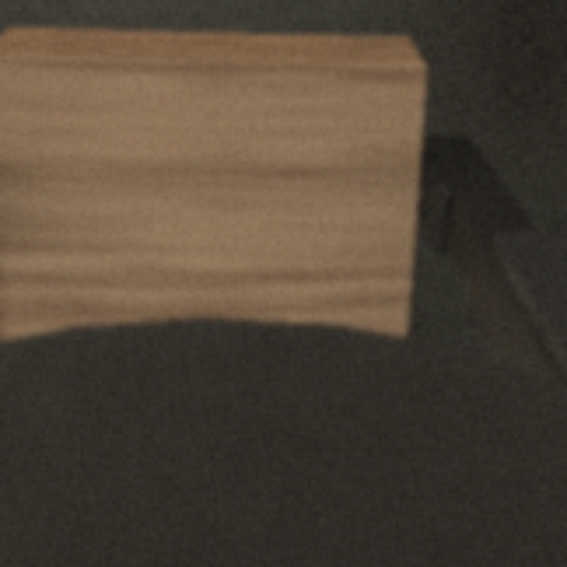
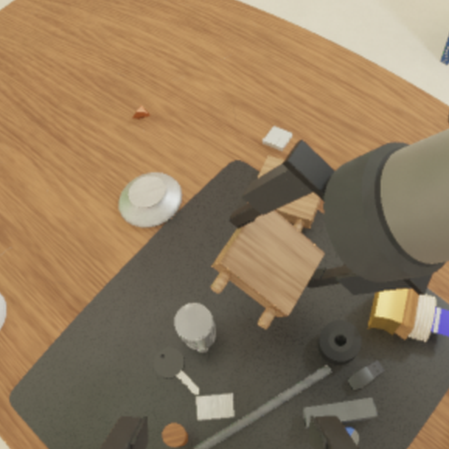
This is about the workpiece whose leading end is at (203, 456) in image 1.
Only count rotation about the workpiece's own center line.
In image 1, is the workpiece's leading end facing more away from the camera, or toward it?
Away
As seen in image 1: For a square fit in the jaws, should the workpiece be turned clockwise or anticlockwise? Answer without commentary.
Anticlockwise
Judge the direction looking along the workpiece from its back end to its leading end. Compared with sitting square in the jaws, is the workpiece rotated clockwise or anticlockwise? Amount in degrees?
Clockwise, 3 deg
